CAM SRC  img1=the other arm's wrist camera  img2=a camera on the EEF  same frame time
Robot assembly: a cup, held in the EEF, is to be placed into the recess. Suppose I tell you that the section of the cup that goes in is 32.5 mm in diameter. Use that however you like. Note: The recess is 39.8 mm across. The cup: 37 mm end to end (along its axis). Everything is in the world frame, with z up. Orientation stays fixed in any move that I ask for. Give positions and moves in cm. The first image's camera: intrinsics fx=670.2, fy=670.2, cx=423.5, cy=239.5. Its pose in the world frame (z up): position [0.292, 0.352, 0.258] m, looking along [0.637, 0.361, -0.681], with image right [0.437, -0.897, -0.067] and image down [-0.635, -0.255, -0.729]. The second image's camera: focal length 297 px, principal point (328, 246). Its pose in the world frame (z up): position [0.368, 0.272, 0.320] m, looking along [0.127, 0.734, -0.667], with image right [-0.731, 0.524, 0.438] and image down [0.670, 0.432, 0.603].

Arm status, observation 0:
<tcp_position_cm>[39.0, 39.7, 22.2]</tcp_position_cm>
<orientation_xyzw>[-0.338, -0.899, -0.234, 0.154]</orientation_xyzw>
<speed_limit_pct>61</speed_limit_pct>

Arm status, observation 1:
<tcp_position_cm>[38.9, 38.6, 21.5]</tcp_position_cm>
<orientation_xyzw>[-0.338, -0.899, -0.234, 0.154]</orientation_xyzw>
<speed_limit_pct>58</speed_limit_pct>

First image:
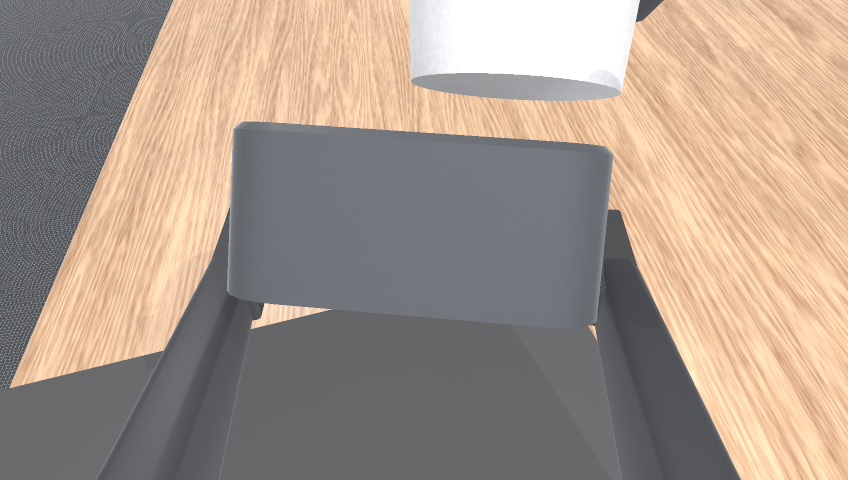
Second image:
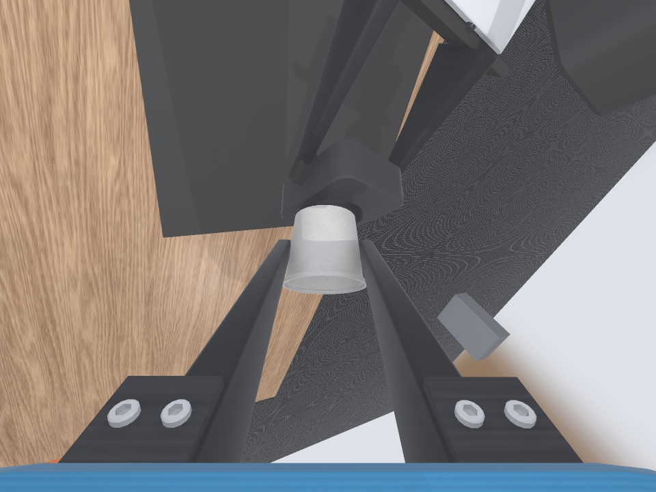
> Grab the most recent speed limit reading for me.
58%
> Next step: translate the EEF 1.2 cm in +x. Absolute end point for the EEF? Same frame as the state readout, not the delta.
[40.1, 38.6, 21.5]
